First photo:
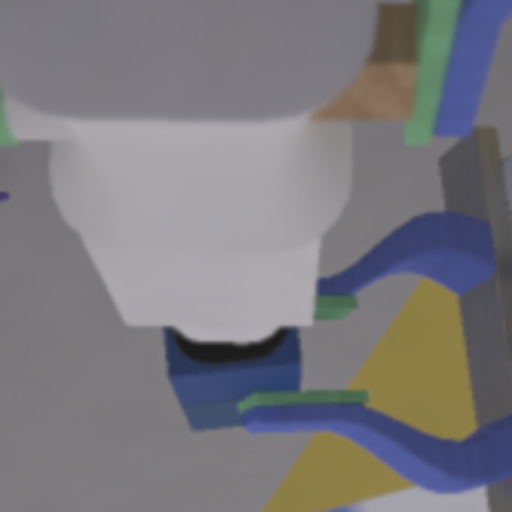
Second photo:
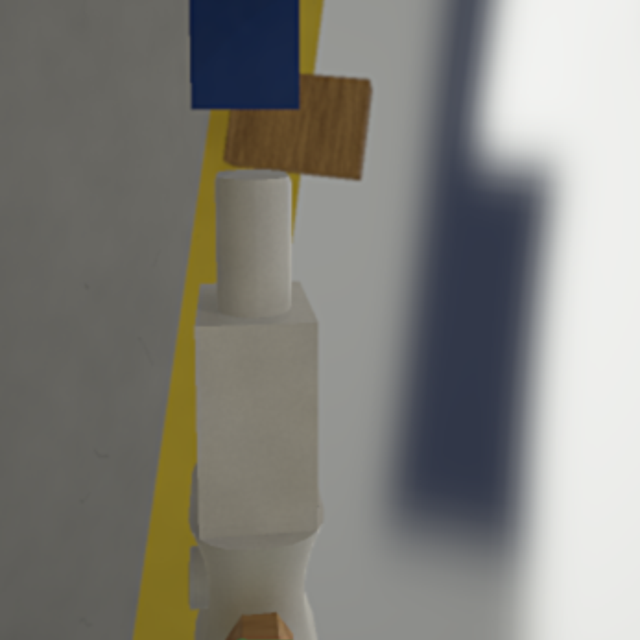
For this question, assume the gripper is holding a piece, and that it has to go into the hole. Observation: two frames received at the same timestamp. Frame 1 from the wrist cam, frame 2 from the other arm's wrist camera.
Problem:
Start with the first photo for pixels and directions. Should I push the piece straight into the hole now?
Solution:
No. Twist the piece 7 degrees anticlockwise, as seen from its back end. Then push it straight in.
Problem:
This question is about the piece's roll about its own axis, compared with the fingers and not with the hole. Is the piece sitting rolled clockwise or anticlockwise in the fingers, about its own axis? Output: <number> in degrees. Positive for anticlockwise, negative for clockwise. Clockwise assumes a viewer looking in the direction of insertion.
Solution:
0
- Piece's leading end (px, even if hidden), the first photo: (227,305)
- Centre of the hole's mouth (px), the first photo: (230,323)
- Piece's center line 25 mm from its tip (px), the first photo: (218,252)
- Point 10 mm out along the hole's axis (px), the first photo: (227,306)
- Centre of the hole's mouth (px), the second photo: (250,109)
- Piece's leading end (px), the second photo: (252,174)
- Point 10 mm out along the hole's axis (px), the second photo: (251,169)
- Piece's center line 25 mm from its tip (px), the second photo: (253,318)
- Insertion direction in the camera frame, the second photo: [0.00, -0.99, -0.12]
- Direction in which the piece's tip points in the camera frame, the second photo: [0.00, -0.99, -0.12]
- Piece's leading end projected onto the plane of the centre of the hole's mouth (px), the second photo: (251,109)
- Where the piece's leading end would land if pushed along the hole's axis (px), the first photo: (230,324)
